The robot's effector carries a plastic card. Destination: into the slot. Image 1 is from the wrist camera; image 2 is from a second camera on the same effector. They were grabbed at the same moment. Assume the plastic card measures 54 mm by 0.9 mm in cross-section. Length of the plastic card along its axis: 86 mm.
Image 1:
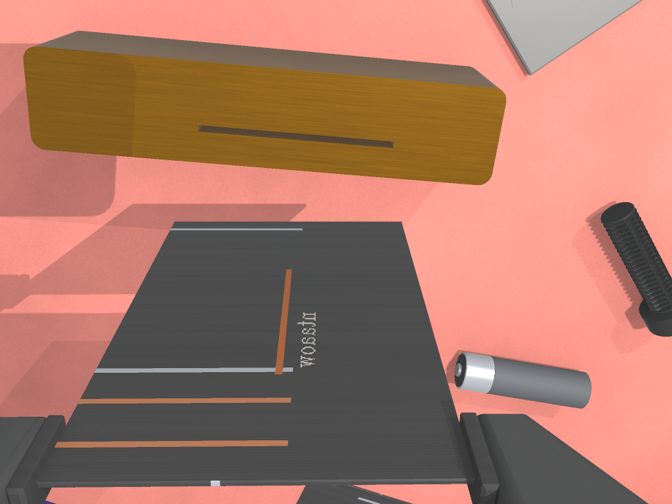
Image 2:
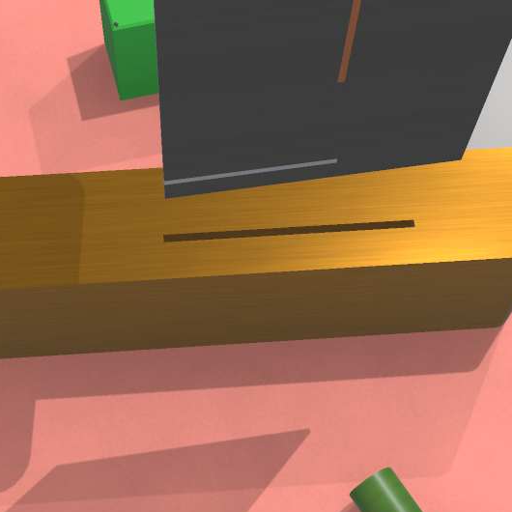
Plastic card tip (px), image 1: [288, 222]
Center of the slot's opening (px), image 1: [296, 136]
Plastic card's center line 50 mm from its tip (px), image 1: [275, 331]
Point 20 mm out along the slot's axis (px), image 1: [294, 156]
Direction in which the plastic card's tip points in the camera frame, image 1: [-0.02, -0.42, 0.91]
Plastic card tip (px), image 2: [313, 177]
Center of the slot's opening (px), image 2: [289, 230]
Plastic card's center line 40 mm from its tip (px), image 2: [344, 17]
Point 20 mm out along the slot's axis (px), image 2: [297, 178]
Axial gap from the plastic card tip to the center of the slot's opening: 37 mm
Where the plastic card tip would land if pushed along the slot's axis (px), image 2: [295, 276]
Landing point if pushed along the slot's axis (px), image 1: [294, 174]
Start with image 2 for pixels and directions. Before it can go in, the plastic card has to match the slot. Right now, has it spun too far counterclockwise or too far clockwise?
counterclockwise
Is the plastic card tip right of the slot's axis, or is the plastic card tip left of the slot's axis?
Right
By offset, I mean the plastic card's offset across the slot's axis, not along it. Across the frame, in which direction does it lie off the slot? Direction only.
right
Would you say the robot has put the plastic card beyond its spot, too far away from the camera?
No
